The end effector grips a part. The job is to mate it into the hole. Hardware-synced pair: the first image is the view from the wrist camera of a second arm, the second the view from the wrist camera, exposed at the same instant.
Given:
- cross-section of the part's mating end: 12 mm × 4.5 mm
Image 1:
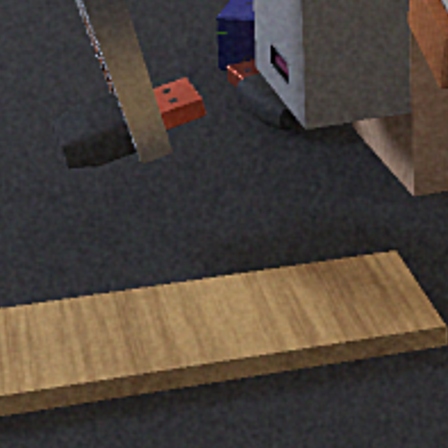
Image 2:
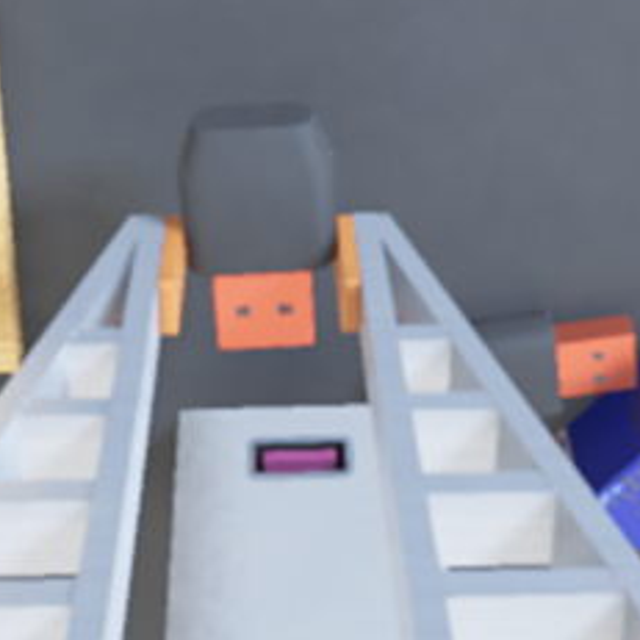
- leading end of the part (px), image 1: [196, 96]
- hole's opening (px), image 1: [279, 63]
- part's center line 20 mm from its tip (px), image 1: [111, 126]
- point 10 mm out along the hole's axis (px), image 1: [237, 69]
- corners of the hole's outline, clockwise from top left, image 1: [270, 42], [288, 63], [289, 85], [271, 63]
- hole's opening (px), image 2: [300, 457]
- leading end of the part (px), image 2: [266, 336]
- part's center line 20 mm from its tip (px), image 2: [257, 202]
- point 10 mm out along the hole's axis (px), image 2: [300, 408]
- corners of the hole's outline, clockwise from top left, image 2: [253, 443], [345, 440], [347, 472], [253, 474]
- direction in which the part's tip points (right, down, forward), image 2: [0.04, 0.91, 0.41]
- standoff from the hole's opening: 20.9 mm
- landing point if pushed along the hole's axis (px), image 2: [269, 441]
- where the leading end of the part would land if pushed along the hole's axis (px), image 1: [285, 82]

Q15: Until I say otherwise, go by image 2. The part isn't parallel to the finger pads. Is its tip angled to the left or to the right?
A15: right

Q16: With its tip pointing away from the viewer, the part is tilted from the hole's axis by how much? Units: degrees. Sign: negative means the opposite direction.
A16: -11

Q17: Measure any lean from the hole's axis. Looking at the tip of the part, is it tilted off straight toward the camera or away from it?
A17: Toward

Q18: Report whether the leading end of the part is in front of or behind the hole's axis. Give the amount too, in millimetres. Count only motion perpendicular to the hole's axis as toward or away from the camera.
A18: behind, 2.8 mm

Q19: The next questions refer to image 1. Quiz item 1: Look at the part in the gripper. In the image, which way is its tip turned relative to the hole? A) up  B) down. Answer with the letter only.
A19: A

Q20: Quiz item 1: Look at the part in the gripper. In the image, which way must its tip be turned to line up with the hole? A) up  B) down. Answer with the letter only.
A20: B

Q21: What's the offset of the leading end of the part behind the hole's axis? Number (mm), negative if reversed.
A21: -2.6

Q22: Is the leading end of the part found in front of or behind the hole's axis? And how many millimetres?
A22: in front, 2.6 mm
